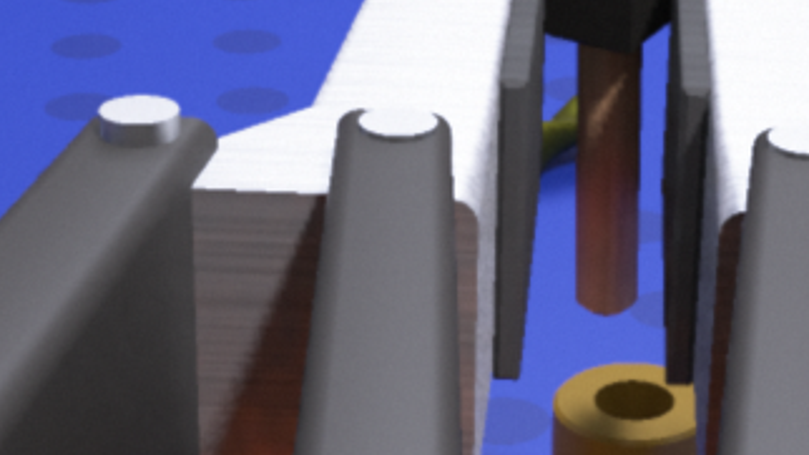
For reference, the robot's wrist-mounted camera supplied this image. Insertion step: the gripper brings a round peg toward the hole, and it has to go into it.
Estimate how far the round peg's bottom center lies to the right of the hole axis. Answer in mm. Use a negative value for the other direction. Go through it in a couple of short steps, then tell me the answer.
Bottom at x=606, y=305, hole at x=634, y=400
Gap along the axis ≈ 8.1 mm
Pushed straight in, it lands at x=603, y=388
Its miss has a component of 31.4 px left
Scale that way ≈ 11.62 px/mm
Offset = 31.4 / 11.62 = 2.7 mm
=> -2.7
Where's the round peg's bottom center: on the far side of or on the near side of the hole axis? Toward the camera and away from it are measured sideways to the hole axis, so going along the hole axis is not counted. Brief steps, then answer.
Bottom at x=606, y=305, hole at x=634, y=400
Gap along the axis ≈ 8.1 mm
Pushed straight in, it lands at x=603, y=388
Its miss has a component of 10.2 px to the far side
Scale that way ≈ 5.78 px/mm
Offset = 10.2 / 5.78 = 1.8 mm
=> Far side
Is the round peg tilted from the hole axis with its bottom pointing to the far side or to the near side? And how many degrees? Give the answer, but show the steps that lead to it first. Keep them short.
If it were straight, the round peg would be seen about 62° from end-on
It's seen about 59° from end-on
Its rear end leans 62 - 59 = 3° to the near side, so its bottom points to the far side
=> Far side, 3°
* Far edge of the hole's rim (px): x=635, y=380
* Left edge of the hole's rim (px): x=593, y=398
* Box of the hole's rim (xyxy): [594, 380, 674, 420]
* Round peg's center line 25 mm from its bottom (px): x=610, y=36
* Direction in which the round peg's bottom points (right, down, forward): [-0.04, 0.89, 0.46]
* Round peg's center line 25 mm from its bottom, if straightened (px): x=615, y=30
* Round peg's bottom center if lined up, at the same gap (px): x=637, y=316
